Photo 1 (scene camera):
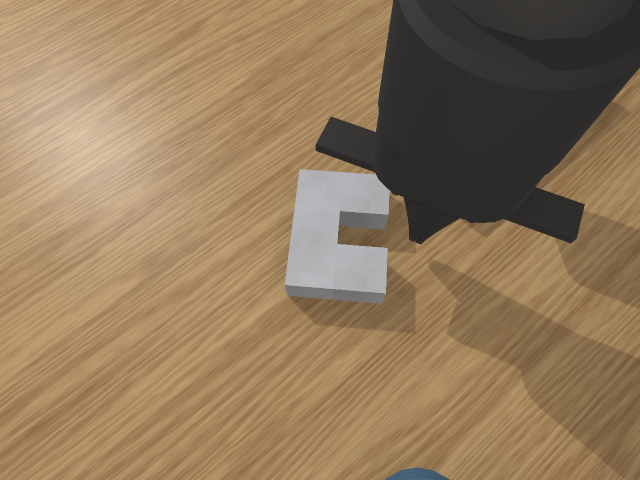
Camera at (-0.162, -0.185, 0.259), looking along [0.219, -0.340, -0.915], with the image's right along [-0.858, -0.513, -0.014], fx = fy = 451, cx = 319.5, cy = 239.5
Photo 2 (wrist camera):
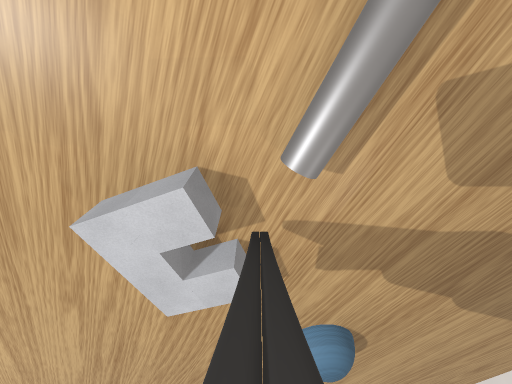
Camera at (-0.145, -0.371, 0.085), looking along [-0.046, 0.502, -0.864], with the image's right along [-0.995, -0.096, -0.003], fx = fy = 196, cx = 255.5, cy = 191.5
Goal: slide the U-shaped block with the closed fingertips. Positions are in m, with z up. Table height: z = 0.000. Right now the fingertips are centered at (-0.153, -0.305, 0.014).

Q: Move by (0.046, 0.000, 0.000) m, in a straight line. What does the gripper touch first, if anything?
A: The U-shaped block

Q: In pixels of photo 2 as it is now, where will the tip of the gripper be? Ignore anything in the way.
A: (164, 227)

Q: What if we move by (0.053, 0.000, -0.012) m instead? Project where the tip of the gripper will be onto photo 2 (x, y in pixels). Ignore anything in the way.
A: (159, 211)

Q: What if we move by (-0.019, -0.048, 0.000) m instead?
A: (324, 140)
